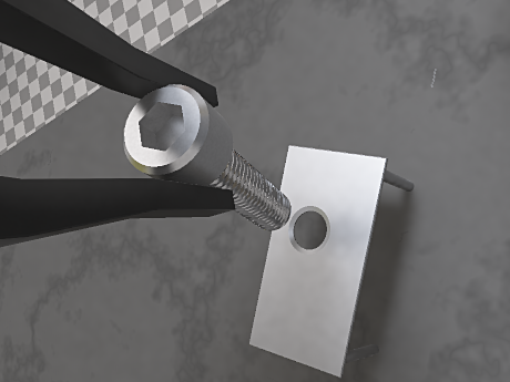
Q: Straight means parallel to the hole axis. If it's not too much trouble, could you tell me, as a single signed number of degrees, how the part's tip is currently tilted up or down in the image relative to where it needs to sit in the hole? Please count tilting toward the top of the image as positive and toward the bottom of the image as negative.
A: -12°
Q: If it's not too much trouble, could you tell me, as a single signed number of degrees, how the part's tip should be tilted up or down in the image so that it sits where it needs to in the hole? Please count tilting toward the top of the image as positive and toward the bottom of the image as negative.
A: +12°
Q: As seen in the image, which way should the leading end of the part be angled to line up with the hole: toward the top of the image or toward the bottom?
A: top
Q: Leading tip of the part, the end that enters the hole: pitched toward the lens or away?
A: Away
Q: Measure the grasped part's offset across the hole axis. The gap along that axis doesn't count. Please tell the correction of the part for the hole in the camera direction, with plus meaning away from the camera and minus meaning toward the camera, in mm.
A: -2.3 mm
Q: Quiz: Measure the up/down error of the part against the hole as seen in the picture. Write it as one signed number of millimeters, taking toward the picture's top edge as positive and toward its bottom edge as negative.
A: +4.6 mm
